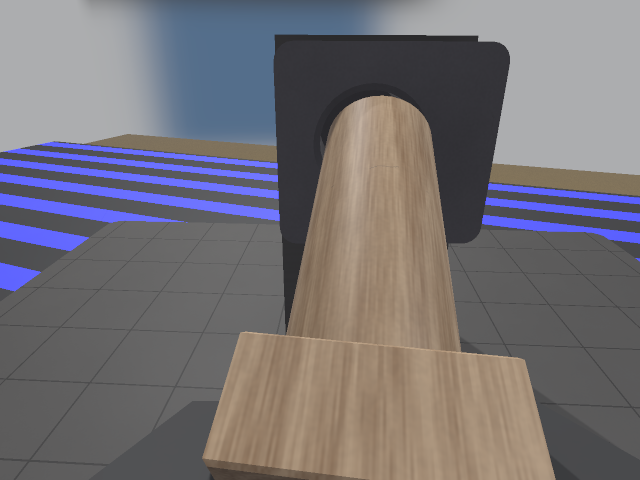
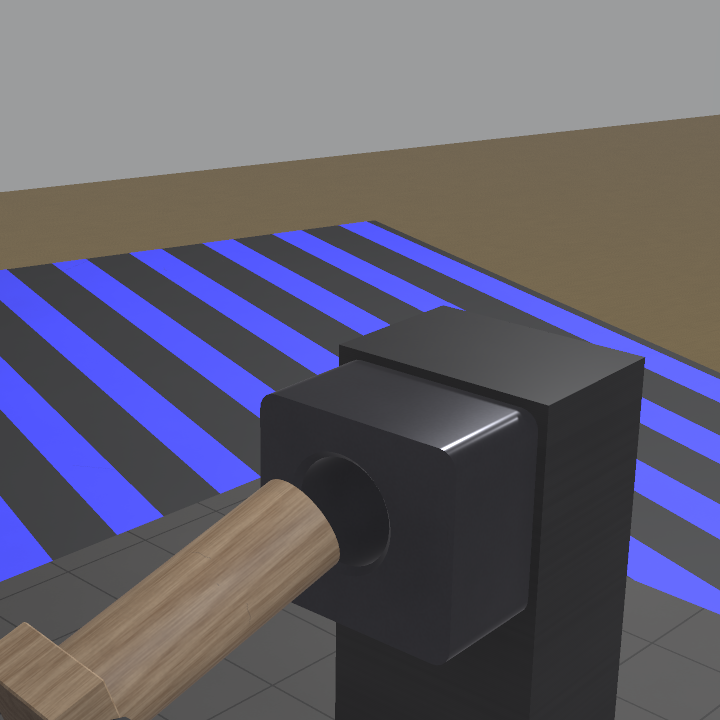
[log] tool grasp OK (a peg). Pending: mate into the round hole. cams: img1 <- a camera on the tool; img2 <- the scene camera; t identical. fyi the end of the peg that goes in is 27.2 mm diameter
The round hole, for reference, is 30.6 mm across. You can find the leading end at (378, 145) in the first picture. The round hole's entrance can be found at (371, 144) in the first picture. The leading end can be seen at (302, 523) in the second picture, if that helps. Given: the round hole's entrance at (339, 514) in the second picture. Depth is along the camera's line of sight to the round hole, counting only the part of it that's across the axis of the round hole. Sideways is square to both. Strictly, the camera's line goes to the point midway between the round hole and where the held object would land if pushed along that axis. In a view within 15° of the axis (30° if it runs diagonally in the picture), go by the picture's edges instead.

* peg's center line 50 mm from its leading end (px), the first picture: (372, 293)
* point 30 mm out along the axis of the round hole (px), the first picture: (386, 170)
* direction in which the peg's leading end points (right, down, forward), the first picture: [0.12, -0.69, 0.71]
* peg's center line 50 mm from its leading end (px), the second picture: (152, 644)
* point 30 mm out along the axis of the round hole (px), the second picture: (260, 553)
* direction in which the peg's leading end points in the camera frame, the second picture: [0.70, -0.52, 0.49]
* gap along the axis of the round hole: 15 mm
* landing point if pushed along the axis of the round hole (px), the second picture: (339, 504)
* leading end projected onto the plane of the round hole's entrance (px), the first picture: (371, 135)

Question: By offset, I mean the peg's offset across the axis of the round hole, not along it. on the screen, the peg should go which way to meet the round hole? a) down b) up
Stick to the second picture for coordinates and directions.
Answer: a

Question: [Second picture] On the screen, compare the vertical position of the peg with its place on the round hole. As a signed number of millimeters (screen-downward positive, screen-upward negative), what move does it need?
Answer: +2 mm

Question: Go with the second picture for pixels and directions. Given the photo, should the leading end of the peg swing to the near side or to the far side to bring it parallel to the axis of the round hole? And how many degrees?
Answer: far side, 18 degrees

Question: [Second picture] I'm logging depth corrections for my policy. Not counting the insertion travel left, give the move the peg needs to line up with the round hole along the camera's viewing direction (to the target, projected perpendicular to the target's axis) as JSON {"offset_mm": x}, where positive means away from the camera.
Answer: {"offset_mm": 2}
